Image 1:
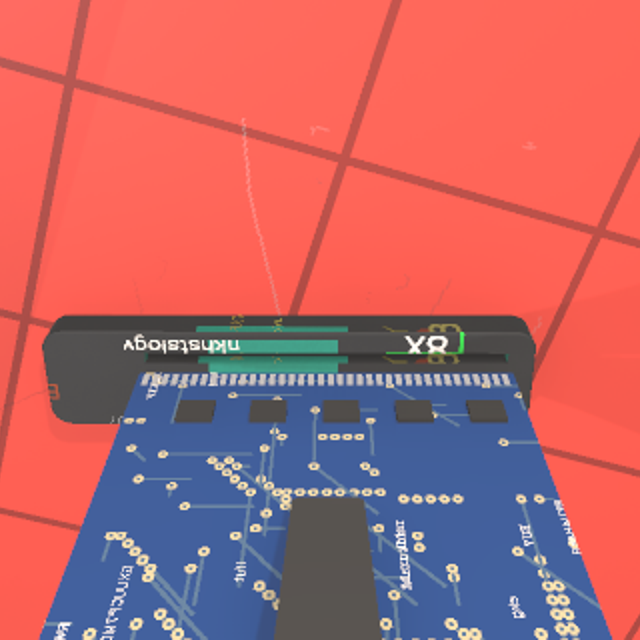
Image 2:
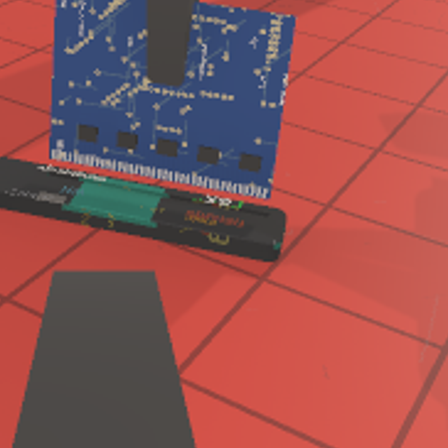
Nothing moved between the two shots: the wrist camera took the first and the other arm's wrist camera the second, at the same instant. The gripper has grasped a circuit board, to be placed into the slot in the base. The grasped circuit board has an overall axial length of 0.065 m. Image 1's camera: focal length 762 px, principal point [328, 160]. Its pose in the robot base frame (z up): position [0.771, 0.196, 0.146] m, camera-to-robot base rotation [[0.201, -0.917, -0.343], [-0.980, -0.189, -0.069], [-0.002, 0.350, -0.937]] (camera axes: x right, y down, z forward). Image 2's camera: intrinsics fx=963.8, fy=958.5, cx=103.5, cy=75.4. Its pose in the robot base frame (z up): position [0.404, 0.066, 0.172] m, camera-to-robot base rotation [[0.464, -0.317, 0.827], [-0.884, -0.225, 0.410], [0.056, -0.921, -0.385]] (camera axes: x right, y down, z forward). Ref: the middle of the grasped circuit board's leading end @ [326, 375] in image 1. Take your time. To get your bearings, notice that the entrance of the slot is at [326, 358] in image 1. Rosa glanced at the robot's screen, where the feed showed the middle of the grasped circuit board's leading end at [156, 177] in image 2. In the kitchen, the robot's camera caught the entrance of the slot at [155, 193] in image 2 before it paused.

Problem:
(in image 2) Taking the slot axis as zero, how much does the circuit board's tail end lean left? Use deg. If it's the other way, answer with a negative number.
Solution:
0
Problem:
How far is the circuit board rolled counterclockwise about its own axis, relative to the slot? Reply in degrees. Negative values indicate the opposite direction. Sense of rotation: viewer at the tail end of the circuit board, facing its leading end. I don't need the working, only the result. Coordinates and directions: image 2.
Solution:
0
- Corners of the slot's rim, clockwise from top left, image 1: [148, 353], [504, 353], [503, 363], [149, 362]
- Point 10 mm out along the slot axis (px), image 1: [326, 387]
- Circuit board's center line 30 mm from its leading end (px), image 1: [326, 483]
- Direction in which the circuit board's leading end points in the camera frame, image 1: [0.00, -0.35, 0.94]
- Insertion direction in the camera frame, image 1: [0.00, -0.35, 0.94]
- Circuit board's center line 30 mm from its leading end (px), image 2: [164, 98]
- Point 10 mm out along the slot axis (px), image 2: [157, 168]
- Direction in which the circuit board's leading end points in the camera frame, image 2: [-0.06, 0.92, 0.38]
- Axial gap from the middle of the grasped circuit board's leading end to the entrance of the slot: 6 mm
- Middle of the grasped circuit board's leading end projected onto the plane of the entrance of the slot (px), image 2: [155, 193]
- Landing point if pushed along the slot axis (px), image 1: [326, 358]
